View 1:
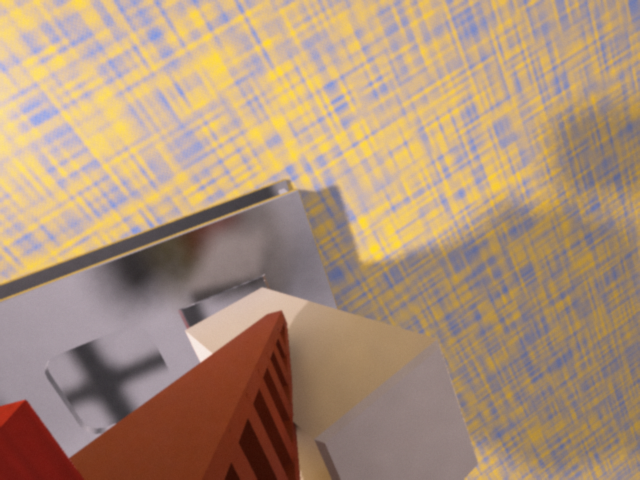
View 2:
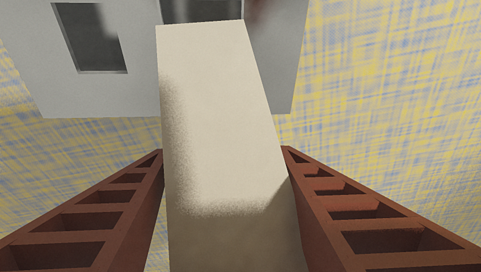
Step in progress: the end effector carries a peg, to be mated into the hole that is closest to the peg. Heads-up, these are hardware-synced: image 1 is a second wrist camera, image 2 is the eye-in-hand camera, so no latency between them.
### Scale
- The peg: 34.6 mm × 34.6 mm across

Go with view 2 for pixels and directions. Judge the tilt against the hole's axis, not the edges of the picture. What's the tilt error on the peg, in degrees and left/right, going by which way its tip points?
11° left
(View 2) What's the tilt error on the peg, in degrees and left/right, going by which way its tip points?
11° left
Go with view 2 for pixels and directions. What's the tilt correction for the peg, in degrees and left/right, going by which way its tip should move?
11° right
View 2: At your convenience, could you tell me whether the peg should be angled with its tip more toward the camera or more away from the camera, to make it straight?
Away
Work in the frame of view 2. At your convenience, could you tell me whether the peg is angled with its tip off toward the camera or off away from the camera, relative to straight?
Toward
